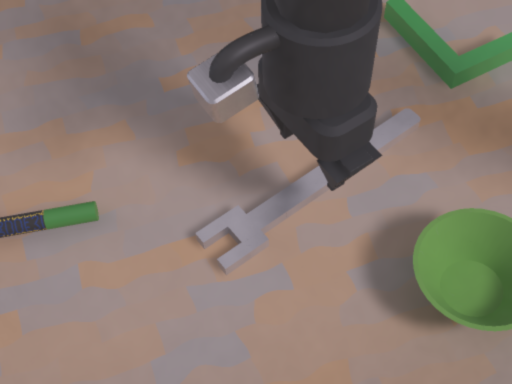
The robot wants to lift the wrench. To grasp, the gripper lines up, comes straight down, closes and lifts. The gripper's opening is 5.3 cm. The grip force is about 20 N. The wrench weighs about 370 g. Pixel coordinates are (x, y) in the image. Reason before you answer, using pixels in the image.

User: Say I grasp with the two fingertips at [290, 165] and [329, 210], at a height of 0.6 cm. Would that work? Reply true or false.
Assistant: Way in: clear.
The fingers overlap it by 0.5 cm from their tips.
Width at the pads: 1.7 cm
Once gripped, the pads press on it head-on.
Weight: about 370 g
Center of mass: [308, 187], 0.0 cm horizontally from the middle of where it's gripped
The pads can hold that.
Answer: true
